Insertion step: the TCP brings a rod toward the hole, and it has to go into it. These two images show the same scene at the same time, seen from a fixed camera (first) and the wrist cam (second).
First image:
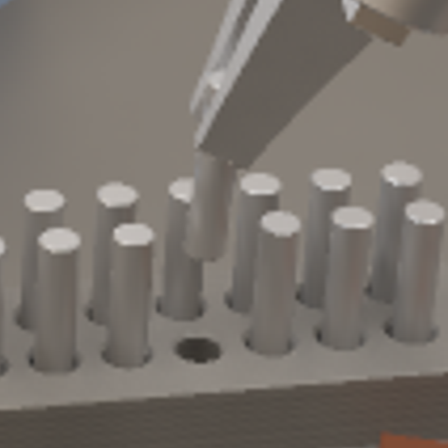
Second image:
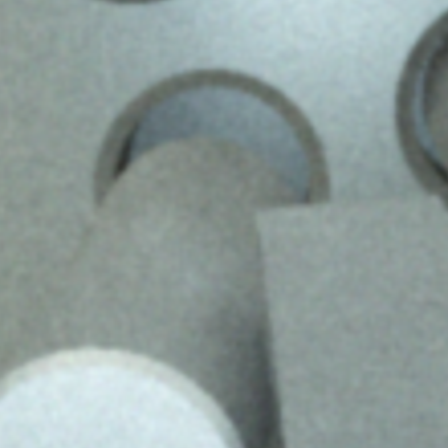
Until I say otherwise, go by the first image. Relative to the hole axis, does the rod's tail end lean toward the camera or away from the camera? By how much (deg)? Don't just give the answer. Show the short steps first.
If it were straight, the rod would be seen about 57° from end-on
It's seen about 56° from end-on
Its tail end leans 57 - 56 = 1° toward the camera, so its tip points away from the camera
Answer: 1 degree toward
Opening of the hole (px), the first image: [198, 346]
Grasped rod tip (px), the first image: [204, 251]
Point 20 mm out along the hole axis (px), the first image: [204, 272]
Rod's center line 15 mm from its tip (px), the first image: [212, 194]
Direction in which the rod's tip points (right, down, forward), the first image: [-0.07, 0.86, 0.51]
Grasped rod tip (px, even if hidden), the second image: [201, 237]
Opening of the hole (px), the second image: [211, 188]
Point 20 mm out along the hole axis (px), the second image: [193, 230]
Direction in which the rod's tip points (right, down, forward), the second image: [0.11, -0.27, 0.96]
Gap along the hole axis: 25.3 mm
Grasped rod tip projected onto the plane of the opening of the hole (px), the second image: [222, 182]
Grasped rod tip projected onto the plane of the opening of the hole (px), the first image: [197, 344]
